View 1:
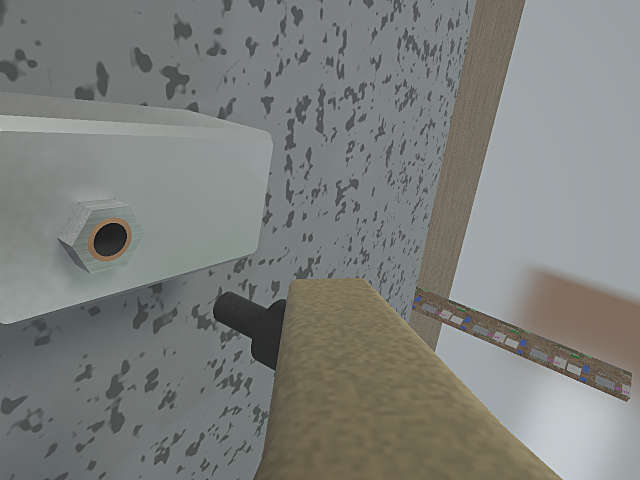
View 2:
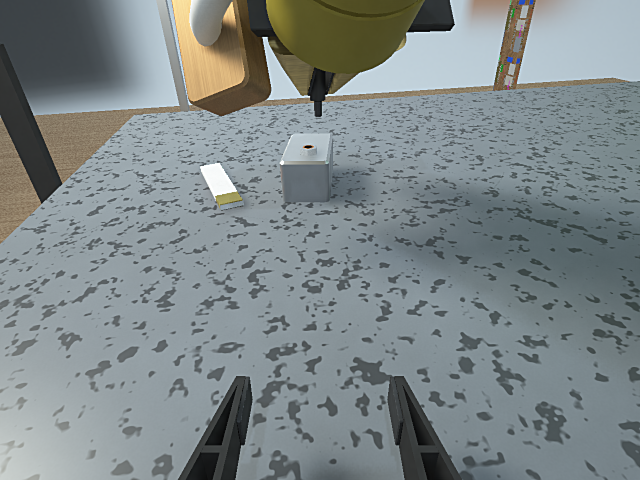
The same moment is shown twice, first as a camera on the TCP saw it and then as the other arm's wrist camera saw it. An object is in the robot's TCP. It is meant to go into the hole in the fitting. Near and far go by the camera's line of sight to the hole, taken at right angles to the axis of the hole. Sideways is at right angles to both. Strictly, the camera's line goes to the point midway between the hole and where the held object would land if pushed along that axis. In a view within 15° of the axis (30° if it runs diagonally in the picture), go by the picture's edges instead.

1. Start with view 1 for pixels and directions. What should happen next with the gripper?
Tilt the object's tail end 3° towards the camera, pivoting on its tip. Shift the object 1 mm up in the image and 11 mm towards the camera. Then guide it straight in.
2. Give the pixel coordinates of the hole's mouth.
(110, 239)
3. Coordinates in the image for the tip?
(220, 304)
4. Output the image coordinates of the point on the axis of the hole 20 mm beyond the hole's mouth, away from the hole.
(189, 282)
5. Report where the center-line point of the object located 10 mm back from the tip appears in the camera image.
(267, 327)
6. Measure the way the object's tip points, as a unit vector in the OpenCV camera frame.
[-0.85, -0.31, 0.42]
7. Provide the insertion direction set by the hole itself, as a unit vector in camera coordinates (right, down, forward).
[-0.82, -0.32, 0.47]
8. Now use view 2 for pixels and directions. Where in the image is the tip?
(318, 116)
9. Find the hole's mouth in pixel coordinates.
(308, 146)
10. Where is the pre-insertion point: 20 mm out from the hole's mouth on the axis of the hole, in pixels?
(306, 118)
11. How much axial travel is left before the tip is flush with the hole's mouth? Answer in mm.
19 mm
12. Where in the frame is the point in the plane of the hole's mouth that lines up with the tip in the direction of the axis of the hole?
(319, 142)
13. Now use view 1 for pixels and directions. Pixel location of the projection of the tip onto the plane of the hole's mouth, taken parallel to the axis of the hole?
(151, 266)
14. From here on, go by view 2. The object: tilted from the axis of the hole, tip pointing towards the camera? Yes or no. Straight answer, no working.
yes
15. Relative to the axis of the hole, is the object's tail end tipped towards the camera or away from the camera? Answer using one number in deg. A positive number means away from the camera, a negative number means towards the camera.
+3
